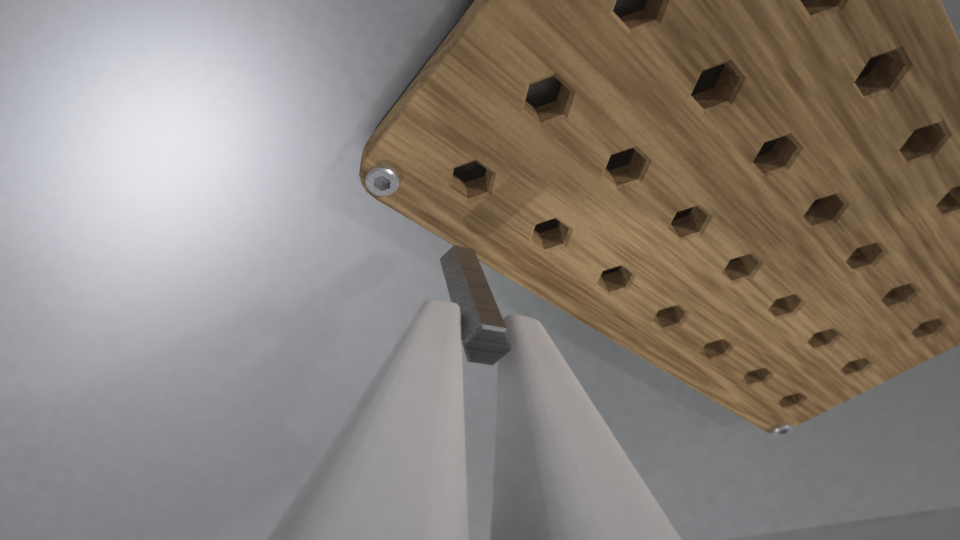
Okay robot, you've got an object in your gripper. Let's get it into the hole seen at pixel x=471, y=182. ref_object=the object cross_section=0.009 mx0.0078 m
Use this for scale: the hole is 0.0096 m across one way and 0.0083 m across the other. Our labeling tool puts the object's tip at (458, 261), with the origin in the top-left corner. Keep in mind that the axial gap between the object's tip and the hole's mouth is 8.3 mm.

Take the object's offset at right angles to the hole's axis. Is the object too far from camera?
Yes
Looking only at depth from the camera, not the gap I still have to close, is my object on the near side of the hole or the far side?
It's on the far side.
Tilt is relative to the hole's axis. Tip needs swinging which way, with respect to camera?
Toward the camera.
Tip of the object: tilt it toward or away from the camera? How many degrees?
Toward, 14°
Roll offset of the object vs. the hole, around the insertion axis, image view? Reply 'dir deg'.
ccw 21
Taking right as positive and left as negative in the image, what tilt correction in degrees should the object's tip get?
7°
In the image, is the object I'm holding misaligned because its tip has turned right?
No
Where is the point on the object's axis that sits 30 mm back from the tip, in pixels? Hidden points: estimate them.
(484, 337)
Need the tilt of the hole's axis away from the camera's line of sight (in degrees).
32°
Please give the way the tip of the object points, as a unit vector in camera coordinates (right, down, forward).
[-0.18, -0.45, 0.87]
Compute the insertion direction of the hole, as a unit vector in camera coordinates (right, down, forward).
[-0.09, -0.66, 0.74]
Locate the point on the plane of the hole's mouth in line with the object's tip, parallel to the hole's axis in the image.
(456, 238)
